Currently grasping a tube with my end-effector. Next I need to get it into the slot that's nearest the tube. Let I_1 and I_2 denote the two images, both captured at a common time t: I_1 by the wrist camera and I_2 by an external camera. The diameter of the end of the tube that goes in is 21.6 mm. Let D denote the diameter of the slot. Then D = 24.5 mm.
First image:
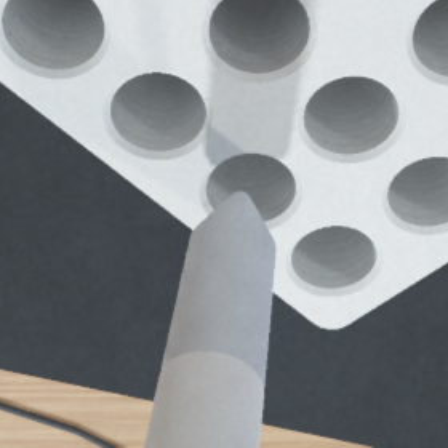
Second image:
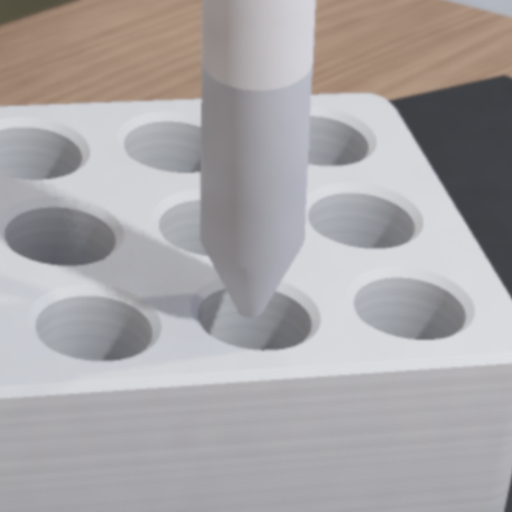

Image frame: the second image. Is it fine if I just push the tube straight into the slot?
No. Tilt the tube's tail end 5° right and 5° to the far side, pivoting on its tip. Shift the tube 1 mm right and 3 mm to the far side. Then guide it straight in.
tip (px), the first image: (240, 199)
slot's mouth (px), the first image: (251, 193)
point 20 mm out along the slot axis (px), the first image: (253, 246)
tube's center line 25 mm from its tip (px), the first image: (230, 263)
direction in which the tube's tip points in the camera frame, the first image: [0.10, -0.48, 0.87]
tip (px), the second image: (250, 309)
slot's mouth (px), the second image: (255, 312)
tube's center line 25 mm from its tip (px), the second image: (252, 213)
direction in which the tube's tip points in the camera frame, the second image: [-0.01, 0.80, 0.60]
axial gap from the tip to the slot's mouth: 2 mm
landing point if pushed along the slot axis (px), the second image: (248, 318)
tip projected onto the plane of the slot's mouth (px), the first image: (239, 193)
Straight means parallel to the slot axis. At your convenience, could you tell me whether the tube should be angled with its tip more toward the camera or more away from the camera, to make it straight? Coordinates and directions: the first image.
Toward
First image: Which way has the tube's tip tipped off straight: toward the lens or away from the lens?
Away from the lens, by 3°.
